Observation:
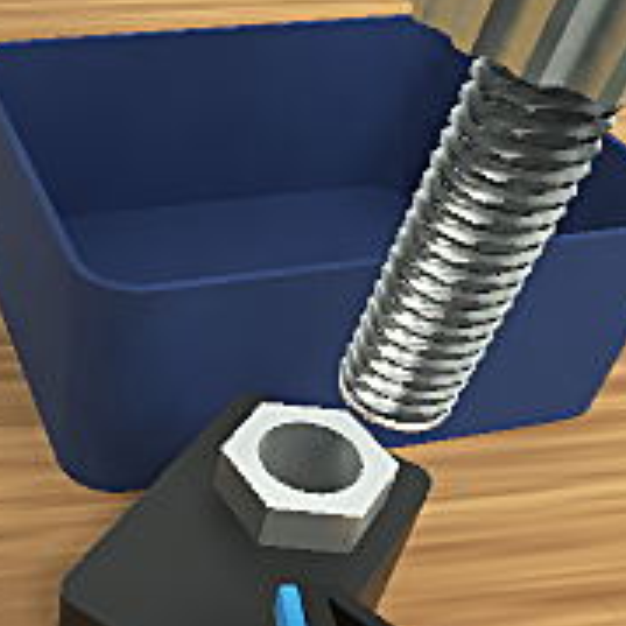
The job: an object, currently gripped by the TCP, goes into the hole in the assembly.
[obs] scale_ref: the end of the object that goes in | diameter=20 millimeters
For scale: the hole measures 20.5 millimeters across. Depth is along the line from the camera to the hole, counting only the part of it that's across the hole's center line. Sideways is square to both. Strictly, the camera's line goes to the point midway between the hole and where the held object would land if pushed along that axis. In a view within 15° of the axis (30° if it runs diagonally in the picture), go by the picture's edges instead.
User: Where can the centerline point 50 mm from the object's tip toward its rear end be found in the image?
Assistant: (531, 116)
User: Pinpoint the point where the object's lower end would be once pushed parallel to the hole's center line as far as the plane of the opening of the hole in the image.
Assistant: (354, 492)
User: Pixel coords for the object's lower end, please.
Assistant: (391, 394)
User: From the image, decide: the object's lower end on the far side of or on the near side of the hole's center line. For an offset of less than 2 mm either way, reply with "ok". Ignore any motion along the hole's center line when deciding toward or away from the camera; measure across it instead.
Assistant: Near side
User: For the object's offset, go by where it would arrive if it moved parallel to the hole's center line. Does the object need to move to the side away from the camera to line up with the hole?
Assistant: Yes
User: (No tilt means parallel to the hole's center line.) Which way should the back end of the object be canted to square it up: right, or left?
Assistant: It should be canted left.
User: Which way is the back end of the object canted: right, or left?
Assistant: It's canted right.
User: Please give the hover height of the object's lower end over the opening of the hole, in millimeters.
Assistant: 24 mm
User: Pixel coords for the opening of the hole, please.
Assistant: (310, 456)
